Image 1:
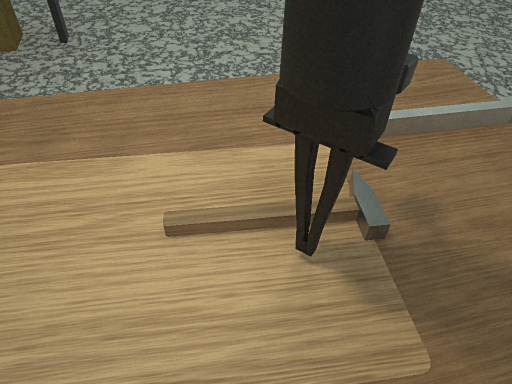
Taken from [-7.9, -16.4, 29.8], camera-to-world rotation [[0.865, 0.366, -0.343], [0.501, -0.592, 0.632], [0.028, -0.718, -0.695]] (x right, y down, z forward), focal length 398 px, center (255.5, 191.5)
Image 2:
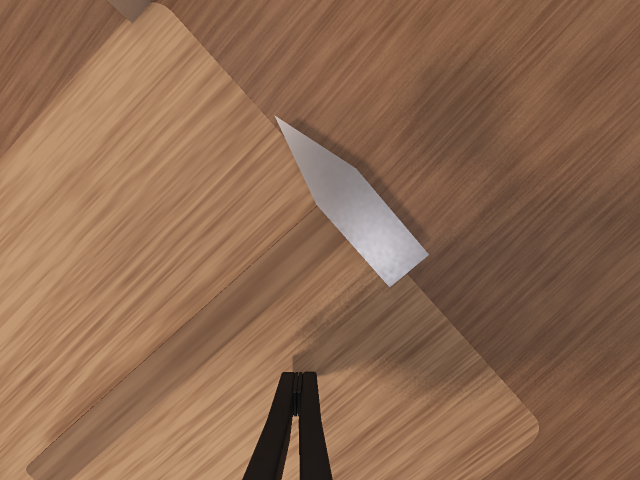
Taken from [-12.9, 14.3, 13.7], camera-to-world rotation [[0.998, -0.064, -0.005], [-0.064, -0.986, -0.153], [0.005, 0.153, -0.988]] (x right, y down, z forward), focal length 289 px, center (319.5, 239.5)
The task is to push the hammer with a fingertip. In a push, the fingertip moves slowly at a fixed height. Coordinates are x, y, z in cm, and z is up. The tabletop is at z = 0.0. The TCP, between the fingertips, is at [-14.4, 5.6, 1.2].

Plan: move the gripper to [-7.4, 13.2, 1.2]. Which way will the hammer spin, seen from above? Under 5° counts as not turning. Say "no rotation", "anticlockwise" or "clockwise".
anticlockwise

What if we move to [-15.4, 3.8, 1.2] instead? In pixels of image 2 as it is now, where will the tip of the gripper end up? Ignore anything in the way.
[281, 418]

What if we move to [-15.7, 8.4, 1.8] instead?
[264, 335]
